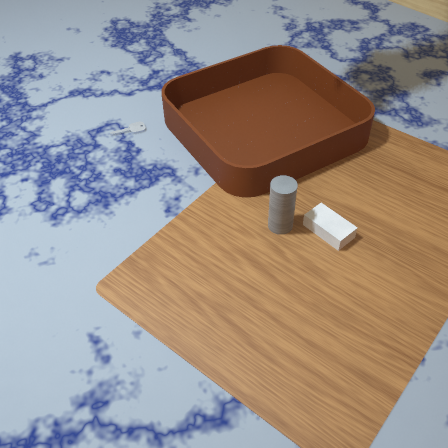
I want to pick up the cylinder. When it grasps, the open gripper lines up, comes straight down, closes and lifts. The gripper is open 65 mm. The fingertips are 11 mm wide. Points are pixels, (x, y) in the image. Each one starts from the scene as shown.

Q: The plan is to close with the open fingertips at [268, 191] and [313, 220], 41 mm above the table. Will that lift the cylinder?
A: Yes

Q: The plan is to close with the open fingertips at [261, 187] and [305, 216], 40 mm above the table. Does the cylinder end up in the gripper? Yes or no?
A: Yes

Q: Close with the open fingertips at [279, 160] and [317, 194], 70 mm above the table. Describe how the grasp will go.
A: The fingers miss it, and close on air.

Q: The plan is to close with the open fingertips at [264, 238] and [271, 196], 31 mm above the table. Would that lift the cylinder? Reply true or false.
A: false

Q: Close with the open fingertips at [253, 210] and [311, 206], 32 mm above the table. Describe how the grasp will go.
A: It's held firmly, and lifts cleanly.

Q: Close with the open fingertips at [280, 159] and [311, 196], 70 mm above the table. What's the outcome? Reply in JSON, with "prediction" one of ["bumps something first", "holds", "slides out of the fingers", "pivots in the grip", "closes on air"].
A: {"prediction": "closes on air"}

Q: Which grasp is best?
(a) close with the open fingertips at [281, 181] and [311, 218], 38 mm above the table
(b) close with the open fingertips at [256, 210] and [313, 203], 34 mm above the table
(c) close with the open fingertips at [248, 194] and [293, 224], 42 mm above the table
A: (b)

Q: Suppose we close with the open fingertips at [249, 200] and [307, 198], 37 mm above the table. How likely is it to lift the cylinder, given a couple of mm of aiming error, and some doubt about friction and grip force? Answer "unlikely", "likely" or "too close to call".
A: likely

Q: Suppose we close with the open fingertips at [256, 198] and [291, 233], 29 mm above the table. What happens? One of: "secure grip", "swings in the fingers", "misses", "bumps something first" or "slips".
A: slips

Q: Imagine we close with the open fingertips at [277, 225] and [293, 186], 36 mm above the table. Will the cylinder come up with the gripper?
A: Yes
